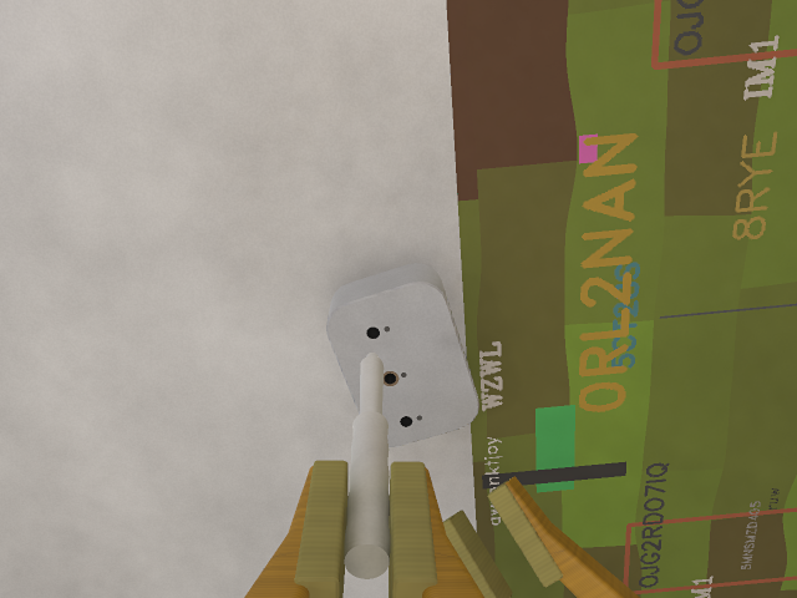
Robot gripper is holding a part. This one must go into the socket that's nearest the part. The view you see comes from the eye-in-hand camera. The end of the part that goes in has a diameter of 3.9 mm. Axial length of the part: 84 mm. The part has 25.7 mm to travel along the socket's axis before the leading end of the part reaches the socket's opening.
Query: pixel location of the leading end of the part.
(372, 357)
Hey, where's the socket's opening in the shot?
(373, 333)
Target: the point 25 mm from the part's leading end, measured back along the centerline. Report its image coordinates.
(371, 398)
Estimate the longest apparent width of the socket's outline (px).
13 px
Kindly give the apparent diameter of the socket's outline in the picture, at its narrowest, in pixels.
11 px
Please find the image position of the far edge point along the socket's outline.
(372, 338)
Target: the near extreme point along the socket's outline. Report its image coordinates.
(373, 327)
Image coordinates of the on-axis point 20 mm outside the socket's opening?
(372, 358)
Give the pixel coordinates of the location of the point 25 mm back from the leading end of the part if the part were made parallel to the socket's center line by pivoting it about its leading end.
(371, 398)
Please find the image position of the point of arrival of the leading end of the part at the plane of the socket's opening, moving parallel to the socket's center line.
(373, 324)
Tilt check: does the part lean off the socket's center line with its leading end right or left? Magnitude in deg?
0°
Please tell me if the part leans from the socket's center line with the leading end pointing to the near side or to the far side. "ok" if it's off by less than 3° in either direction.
ok
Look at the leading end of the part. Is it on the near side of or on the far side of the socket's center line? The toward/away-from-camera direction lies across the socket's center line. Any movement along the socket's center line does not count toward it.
near side
